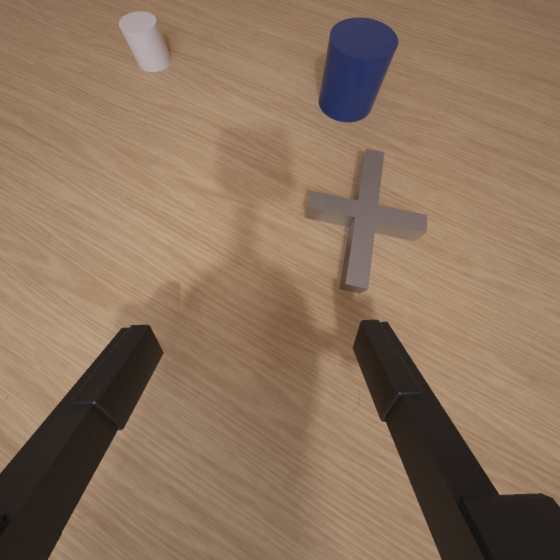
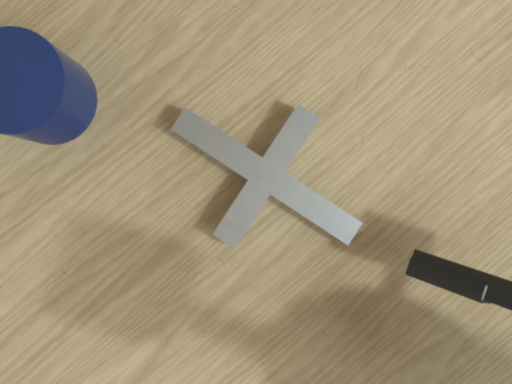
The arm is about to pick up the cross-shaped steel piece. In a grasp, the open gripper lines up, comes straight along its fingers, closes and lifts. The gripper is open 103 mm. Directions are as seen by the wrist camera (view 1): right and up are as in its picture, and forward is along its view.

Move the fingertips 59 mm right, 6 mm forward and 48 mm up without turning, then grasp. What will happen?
The fingers miss it, and close on air.
